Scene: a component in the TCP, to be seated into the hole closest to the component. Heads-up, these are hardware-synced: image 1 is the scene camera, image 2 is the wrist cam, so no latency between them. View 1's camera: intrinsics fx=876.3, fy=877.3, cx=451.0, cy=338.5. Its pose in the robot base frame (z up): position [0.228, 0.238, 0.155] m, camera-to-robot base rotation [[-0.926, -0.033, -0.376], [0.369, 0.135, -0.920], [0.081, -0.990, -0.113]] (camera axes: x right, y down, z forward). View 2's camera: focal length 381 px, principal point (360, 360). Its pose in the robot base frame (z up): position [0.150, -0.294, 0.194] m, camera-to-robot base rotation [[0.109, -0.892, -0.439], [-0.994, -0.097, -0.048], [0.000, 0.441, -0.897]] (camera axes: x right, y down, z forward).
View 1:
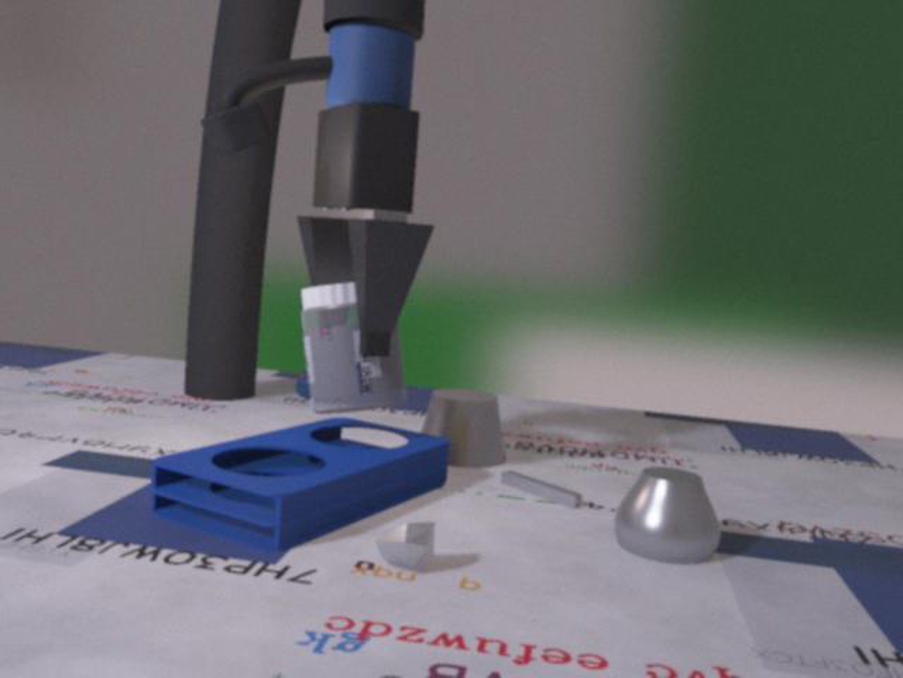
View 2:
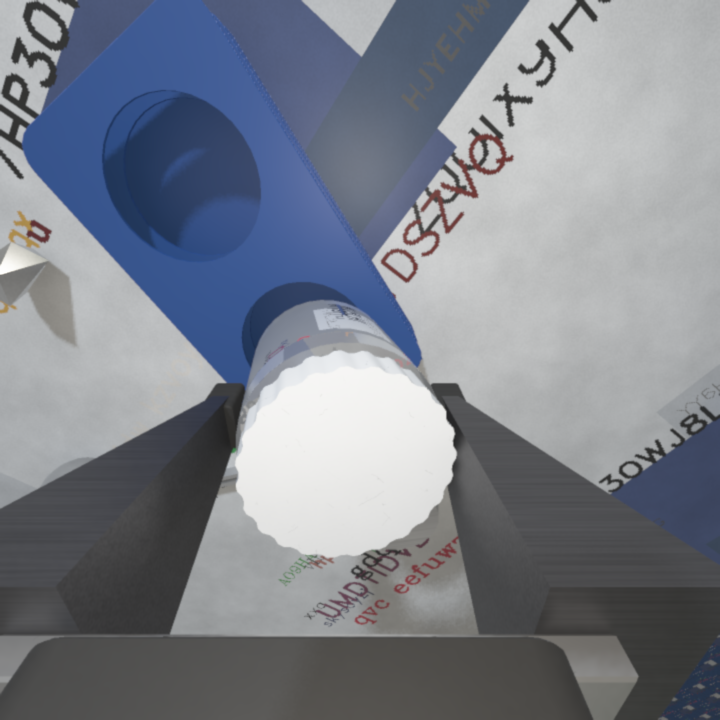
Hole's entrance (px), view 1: (359, 436)
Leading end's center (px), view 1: (359, 407)
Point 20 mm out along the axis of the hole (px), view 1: (361, 405)
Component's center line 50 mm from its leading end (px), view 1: (351, 328)
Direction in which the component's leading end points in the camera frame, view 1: [0.10, 0.99, 0.01]
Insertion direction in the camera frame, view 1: [-0.08, 0.99, 0.11]
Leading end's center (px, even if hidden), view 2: (323, 366)
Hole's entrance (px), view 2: (306, 345)
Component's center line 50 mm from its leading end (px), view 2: (338, 420)
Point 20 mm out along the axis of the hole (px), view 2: (300, 364)
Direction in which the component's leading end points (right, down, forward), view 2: [-0.18, -0.33, 0.93]
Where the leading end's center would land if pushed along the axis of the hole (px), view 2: (326, 350)
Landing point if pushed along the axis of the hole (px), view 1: (357, 432)

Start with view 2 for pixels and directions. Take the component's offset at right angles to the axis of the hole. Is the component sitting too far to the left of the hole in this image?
No

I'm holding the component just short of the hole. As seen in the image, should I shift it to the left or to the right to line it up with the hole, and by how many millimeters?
To the left, 9.9 mm

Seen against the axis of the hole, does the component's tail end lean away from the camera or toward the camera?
Toward

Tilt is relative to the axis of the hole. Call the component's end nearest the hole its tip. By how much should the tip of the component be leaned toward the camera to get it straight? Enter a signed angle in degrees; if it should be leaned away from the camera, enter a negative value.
9.1°

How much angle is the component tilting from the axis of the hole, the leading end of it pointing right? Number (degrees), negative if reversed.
-8.1

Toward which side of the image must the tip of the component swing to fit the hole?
Right
